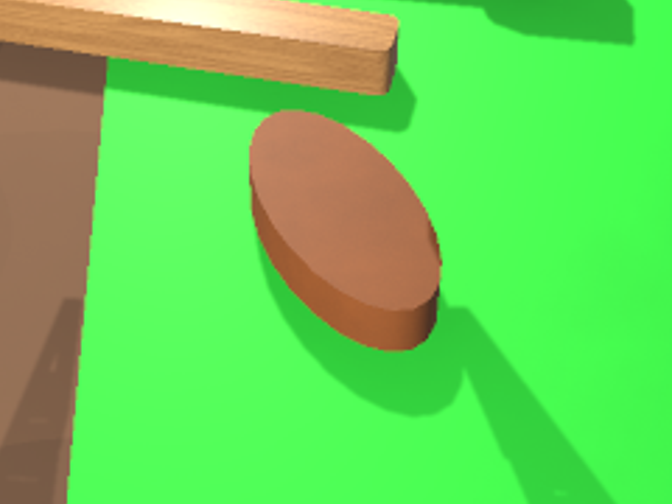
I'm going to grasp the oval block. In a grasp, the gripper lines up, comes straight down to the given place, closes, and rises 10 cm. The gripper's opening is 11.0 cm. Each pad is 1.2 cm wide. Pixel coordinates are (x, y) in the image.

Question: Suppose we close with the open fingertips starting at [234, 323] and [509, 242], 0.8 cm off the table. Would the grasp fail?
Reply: No.
